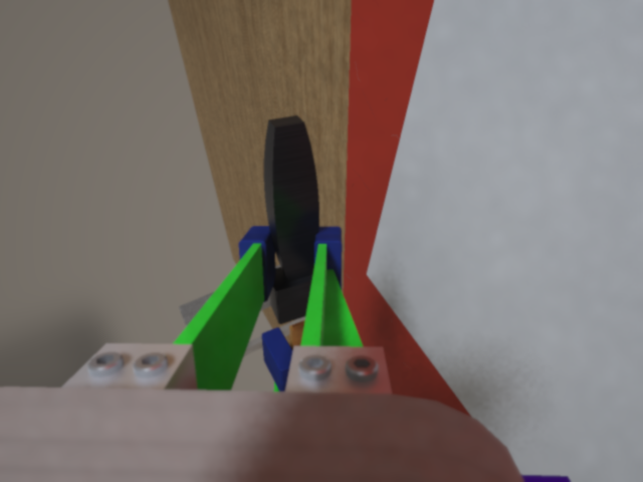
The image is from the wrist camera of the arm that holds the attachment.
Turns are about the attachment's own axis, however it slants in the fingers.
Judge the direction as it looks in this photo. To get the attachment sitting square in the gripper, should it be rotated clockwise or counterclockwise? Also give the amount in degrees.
Clockwise, 24.8°
